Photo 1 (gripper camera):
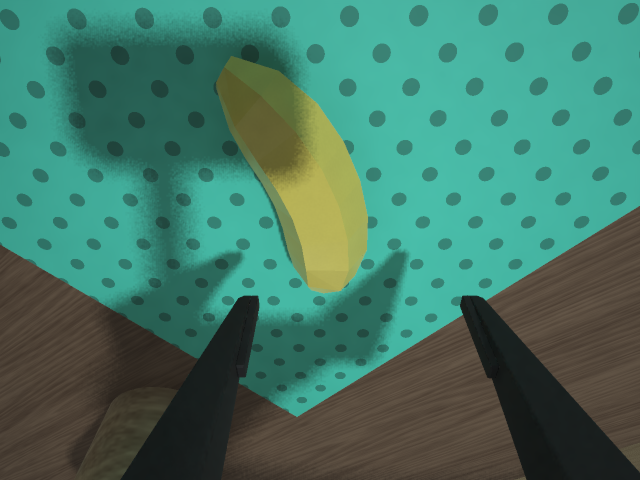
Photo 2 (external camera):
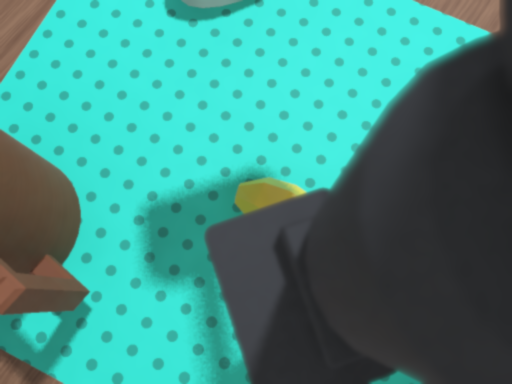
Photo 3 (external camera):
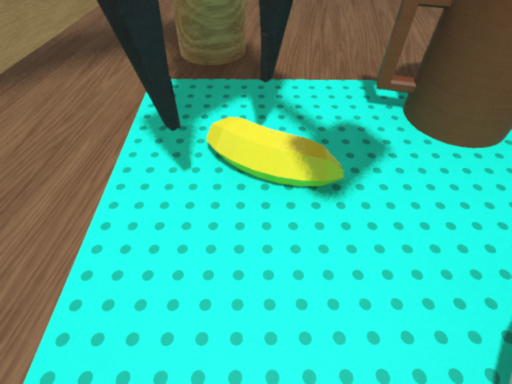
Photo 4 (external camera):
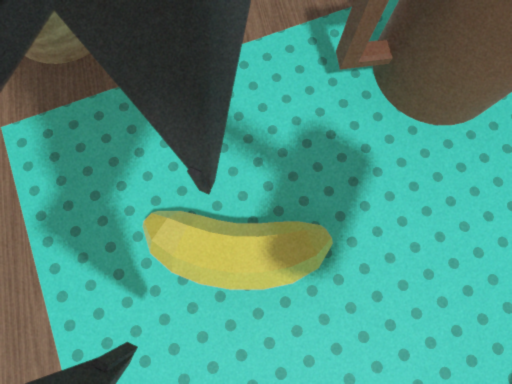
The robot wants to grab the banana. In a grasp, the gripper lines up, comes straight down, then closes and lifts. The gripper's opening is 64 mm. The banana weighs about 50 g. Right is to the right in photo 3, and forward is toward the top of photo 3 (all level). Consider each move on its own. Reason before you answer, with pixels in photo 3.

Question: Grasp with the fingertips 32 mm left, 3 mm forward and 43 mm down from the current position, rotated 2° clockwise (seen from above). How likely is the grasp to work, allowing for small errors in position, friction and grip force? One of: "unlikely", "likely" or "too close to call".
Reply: Open fingertips: (139, 177) and (218, 134)
Their height above the table: 7 mm
Way in: a finger hits the banana at (219, 121).
Answer: unlikely

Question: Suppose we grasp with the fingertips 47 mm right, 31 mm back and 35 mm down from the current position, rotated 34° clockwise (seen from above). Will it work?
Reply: Open fingertips: (250, 191) and (354, 176)
Their height above the table: 15 mm
Way in: clear.
Between the pads: nothing. They close 2 mm to the side of it.
Answer: No

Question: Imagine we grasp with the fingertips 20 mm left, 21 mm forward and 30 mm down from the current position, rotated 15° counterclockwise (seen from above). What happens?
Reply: Open fingertips: (170, 150) and (225, 101)
Their height above the table: 19 mm
Way in: clear.
Between the pads: nothing. They close 5 mm to the side of it.
Answer: The fingers miss it, and close on air.

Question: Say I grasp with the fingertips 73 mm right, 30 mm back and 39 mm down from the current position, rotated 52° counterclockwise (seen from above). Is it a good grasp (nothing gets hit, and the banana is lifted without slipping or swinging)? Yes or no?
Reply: Open fingertips: (331, 153) and (366, 231)
Their height above the table: 11 mm
Way in: clear.
The fingers overlap it by 5 mm from their tips.
They only catch its edge, so the first finger pushes it aside.
Answer: No

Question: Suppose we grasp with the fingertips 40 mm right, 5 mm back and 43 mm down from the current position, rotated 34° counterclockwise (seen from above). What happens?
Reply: Open fingertips: (282, 200) and (292, 135)
Their height above the table: 7 mm
Way in: clear.
The fingers overlap it by 22 mm from their tips.
Width at the pads: 32 mm
Once gripped, the pads press on it head-on.
Weight: about 50 g
Center of mass: (266, 152), 15 mm horizontally from the middle of where it's gripped
The pads can hold that.
Answer: It's held firmly, and lifts cleanly.

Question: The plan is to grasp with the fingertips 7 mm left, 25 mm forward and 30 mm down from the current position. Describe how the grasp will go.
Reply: Open fingertips: (181, 139) and (251, 101)
Their height above the table: 20 mm
Way in: clear.
The fingers overlap it by 1 mm from their tips.
They only catch its edge, so the first finger pushes it aside.
Answer: A finger catches its edge, and pushes it aside.
